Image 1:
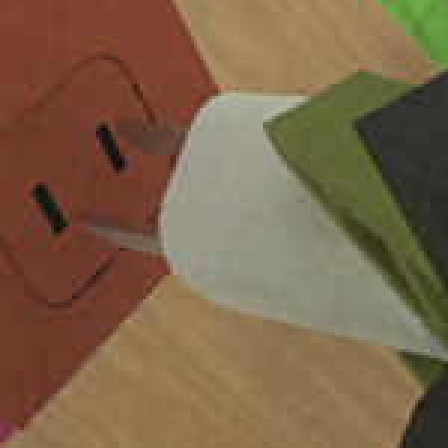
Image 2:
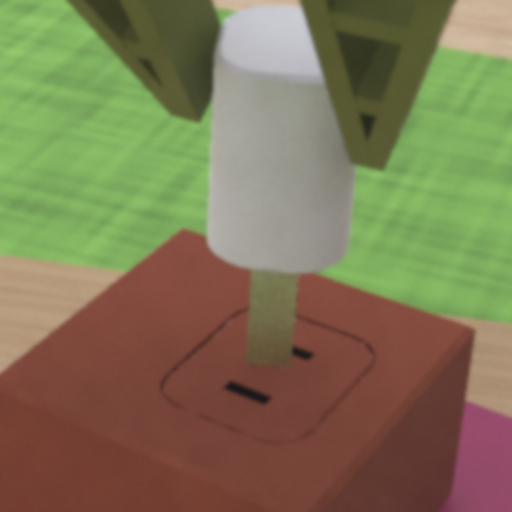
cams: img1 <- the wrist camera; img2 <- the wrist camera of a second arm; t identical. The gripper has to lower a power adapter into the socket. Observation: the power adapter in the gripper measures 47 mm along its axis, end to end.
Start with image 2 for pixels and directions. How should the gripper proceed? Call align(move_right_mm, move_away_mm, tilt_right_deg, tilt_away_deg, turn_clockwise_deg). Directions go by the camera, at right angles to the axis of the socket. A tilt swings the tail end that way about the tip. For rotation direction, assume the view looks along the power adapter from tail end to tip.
align(0.0, -0.2, -1, 0, 26)
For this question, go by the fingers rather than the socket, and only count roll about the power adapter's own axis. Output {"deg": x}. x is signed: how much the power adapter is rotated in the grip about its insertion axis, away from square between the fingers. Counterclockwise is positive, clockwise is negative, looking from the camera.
{"deg": 22}
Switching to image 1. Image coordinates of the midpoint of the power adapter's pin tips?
[112, 181]
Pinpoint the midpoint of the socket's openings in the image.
[81, 178]
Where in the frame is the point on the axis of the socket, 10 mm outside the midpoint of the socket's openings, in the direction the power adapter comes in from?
[137, 186]
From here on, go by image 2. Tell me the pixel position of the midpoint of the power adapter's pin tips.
[271, 338]
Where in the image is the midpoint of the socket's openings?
[269, 370]
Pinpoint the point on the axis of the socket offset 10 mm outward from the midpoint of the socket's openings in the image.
[272, 314]
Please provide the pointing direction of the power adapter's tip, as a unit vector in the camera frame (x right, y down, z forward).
[0.00, 0.85, 0.53]
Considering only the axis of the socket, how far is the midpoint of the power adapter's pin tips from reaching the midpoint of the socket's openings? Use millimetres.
5.6 mm
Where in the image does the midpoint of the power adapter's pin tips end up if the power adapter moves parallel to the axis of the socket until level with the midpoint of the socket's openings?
[269, 369]
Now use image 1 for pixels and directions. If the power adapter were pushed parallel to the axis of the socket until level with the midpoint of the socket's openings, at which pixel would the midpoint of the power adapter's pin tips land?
[81, 176]
